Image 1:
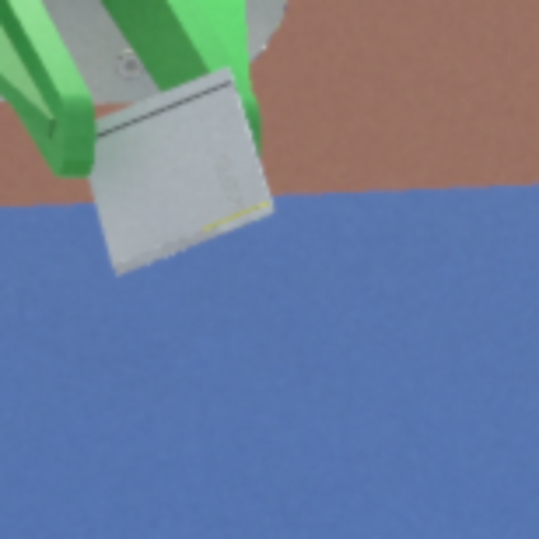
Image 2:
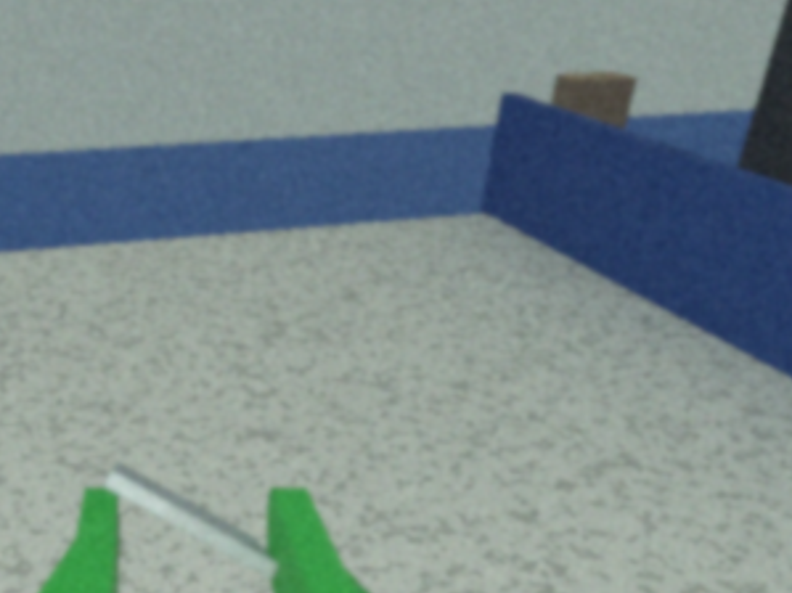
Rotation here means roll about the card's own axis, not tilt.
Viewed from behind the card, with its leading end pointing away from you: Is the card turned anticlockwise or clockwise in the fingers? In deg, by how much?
29.2° clockwise
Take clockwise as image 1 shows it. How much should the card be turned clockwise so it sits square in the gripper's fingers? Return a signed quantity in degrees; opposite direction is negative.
29.2
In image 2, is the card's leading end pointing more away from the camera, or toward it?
away
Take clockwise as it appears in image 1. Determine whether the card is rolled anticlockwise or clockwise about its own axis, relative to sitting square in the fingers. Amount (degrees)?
29.2° anticlockwise
